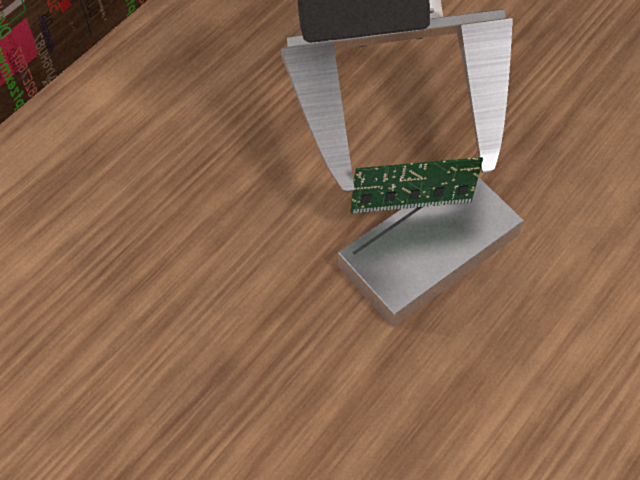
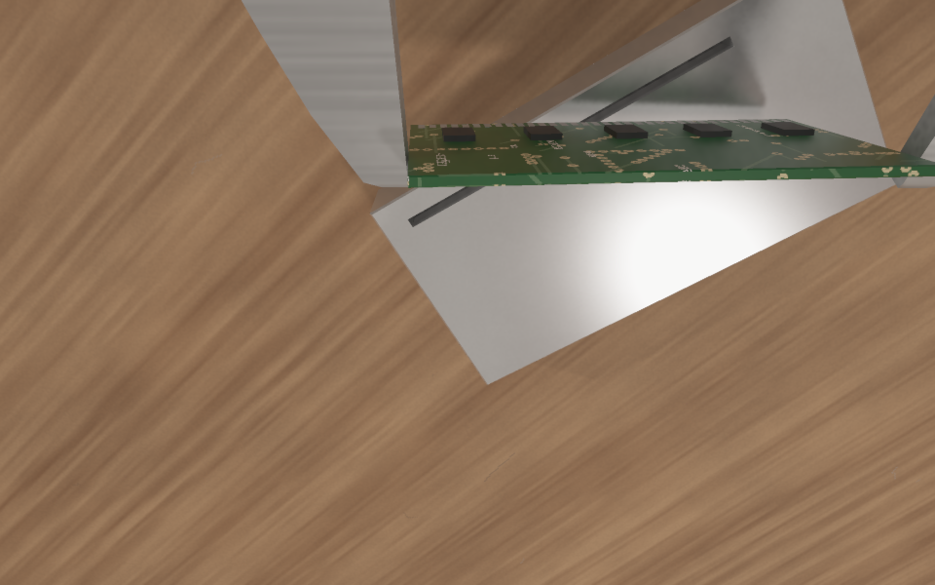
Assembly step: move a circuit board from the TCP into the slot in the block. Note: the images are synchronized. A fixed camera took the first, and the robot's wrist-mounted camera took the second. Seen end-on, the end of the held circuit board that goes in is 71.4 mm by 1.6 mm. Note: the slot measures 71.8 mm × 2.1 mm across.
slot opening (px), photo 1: (401, 220)
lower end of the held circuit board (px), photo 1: (411, 206)
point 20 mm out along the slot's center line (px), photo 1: (403, 202)
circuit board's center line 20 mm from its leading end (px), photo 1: (415, 186)
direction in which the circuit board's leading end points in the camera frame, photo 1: [-0.04, 0.55, 0.83]
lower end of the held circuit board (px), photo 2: (601, 126)
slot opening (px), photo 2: (561, 137)
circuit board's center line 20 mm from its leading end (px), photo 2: (633, 146)
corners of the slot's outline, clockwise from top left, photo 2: (411, 217), (724, 39), (728, 49), (416, 225)
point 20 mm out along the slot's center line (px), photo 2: (578, 164)
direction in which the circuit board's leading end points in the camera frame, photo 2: [-0.07, -0.39, 0.92]
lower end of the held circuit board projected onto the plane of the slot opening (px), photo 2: (594, 118)
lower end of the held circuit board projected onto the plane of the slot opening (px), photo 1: (410, 213)
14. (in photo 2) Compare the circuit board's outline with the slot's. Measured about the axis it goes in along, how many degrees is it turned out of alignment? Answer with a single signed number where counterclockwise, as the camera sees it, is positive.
-30 degrees
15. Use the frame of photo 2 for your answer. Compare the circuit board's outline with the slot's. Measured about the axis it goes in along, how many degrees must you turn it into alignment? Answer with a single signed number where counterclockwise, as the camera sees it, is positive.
+30 degrees
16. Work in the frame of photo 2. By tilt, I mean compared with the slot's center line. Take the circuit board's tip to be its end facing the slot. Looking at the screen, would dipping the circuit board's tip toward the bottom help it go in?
No
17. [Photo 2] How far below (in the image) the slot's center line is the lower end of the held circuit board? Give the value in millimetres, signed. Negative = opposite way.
-3.8
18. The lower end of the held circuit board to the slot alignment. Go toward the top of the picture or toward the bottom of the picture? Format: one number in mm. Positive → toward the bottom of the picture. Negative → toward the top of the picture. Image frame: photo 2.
+3.8
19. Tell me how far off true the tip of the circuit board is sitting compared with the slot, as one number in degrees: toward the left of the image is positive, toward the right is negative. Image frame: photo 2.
3°
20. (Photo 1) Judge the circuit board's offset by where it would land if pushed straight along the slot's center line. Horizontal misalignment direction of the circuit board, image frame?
right
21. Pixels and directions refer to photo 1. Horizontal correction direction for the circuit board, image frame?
left
